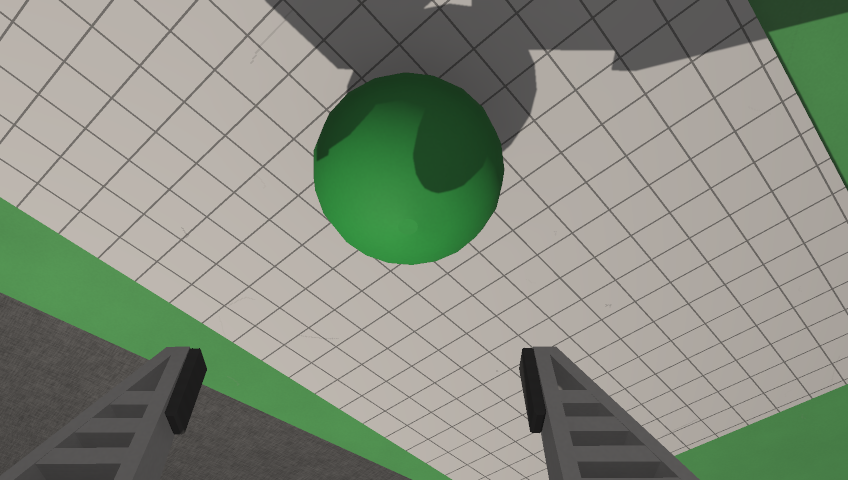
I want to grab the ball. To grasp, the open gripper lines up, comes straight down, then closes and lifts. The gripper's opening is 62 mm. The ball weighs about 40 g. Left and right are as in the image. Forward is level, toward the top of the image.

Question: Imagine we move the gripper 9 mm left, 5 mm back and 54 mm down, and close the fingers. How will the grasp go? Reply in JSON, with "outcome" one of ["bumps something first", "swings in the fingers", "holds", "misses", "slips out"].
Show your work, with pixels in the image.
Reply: Open fingertips: (230, 216) and (457, 217)
Their height above the table: 30 mm
Way in: a finger hits the ball at (463, 240).
Answer: {"outcome": "bumps something first"}

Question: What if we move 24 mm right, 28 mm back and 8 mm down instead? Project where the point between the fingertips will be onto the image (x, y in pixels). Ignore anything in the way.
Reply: (472, 409)
